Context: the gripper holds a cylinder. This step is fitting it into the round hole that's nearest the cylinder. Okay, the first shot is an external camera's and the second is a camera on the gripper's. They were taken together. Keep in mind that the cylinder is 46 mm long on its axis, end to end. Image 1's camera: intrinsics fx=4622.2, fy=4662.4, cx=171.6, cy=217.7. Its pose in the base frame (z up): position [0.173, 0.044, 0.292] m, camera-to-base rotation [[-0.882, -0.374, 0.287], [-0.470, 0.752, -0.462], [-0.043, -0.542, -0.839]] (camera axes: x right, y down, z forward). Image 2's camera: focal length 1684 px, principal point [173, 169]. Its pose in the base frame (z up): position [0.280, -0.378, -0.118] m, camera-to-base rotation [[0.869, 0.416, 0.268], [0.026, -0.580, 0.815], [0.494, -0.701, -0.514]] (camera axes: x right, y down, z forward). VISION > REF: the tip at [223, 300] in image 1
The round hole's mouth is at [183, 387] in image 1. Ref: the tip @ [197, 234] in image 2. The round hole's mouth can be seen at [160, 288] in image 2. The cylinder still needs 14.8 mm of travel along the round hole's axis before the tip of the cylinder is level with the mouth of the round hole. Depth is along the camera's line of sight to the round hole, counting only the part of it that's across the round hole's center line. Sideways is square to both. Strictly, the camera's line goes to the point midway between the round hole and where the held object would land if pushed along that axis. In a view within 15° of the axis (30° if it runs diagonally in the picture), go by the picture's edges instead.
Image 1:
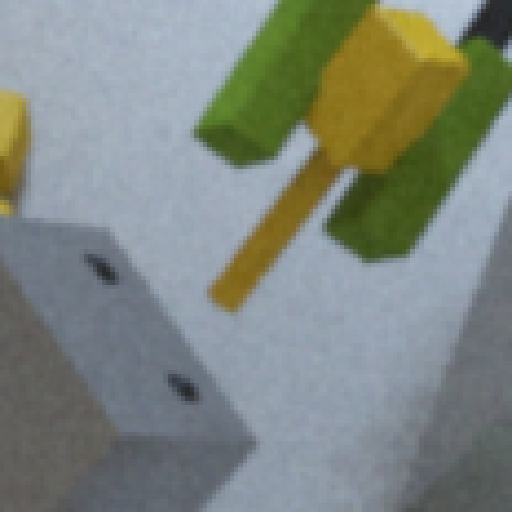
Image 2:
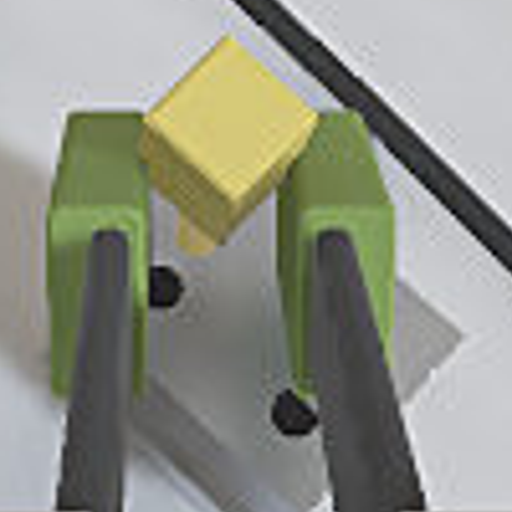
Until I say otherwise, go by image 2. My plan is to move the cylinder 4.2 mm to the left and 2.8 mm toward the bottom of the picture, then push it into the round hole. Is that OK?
Not yet. Tilt the cylinder's back end 3 degrees to the left, pivoting on its tip. Then make that move, and guide it straight in.
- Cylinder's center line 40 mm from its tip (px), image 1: [398, 68]
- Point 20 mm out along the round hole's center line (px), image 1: [274, 282]
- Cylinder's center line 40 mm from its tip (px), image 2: [225, 133]
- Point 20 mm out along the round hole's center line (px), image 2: [159, 248]
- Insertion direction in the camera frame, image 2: [0.00, 0.28, 0.96]
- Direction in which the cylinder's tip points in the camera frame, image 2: [-0.05, 0.26, 0.96]
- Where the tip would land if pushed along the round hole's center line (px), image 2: [195, 265]
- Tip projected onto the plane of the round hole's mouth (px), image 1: [155, 379]

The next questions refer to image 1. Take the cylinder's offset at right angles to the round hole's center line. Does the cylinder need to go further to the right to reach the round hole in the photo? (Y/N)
Y

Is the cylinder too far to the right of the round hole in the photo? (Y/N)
N

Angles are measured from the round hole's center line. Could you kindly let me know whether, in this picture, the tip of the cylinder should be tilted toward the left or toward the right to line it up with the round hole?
The tip should be tilted toward the left.

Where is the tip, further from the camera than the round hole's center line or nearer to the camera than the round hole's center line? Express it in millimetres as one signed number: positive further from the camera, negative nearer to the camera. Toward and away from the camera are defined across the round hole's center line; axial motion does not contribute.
-3.6

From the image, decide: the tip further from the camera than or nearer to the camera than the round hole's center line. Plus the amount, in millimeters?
Nearer, 3.6 mm
